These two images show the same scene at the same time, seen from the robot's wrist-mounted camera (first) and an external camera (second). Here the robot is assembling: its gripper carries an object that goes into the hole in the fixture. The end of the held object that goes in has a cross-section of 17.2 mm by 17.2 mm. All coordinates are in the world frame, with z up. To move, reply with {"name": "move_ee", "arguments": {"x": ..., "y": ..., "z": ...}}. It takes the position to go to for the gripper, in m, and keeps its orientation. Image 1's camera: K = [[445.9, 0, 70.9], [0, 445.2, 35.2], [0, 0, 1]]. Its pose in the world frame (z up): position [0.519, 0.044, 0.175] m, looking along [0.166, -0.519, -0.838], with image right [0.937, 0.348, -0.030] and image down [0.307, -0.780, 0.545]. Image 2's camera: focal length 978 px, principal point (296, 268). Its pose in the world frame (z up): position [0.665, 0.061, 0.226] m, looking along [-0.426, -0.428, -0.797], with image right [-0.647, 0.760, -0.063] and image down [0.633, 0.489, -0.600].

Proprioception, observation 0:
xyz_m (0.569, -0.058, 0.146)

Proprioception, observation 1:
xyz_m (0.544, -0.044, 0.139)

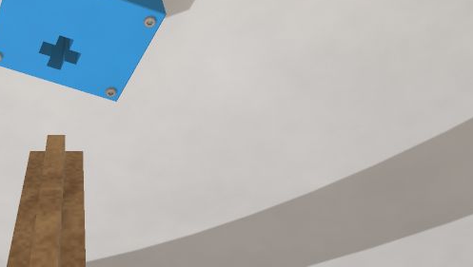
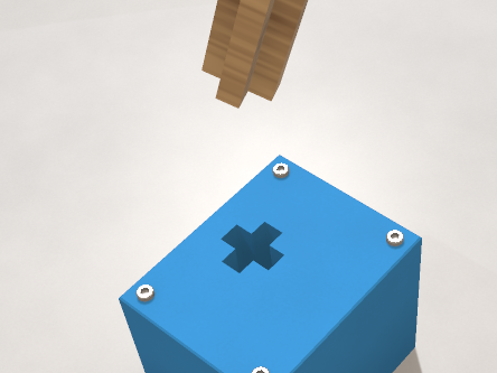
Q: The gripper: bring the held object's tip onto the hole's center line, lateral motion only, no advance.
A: {"name": "move_ee", "arguments": {"x": 0.544, "y": -0.050, "z": 0.139}}
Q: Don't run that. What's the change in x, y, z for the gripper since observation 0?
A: (-0.025, 0.014, -0.007)
